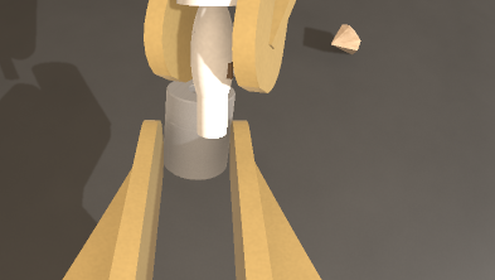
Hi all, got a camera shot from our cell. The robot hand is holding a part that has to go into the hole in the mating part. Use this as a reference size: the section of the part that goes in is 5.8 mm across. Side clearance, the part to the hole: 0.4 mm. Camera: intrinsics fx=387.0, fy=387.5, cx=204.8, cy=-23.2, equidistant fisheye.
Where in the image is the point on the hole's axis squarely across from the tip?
(202, 78)

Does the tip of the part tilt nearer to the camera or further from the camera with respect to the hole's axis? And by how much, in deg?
Nearer, 5°

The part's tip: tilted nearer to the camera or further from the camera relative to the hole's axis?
Nearer

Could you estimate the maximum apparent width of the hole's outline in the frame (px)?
25 px

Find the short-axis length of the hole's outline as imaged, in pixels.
9 px

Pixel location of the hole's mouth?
(201, 89)

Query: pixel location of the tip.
(211, 132)

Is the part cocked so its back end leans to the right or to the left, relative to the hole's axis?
Left

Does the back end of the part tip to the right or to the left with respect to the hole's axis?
Left

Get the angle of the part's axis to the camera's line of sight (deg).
66°

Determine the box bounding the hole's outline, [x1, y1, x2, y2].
[188, 84, 213, 93]

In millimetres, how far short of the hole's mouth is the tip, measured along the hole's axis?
3 mm

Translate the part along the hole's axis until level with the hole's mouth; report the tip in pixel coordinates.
(210, 146)

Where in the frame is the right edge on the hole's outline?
(213, 90)

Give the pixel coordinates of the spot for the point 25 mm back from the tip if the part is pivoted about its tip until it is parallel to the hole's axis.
(223, 6)

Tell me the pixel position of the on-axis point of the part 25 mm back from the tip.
(213, 4)

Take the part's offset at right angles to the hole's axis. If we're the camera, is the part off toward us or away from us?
toward us

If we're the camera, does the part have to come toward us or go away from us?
away from us
